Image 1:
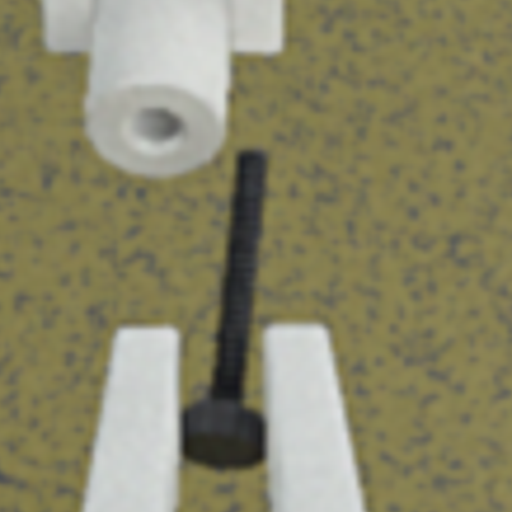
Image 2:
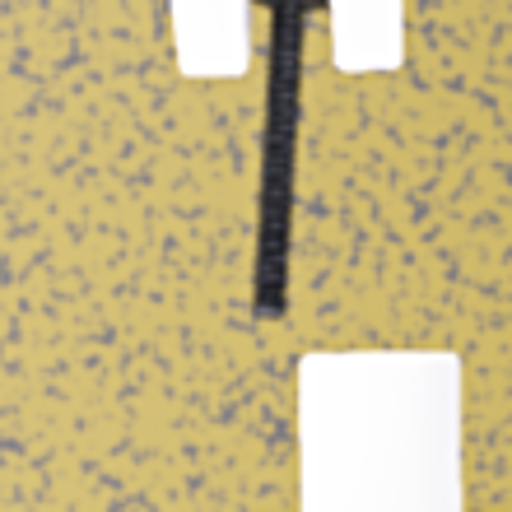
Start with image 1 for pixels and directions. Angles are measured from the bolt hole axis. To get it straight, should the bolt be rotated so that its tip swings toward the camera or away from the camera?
Away from the camera
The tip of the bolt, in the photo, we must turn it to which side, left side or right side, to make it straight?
left
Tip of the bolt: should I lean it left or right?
Left.
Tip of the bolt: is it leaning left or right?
Right.
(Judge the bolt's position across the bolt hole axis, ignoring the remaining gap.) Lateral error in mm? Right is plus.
8.4 mm
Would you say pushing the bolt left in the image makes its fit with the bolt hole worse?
No
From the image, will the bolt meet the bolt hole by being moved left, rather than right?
Yes
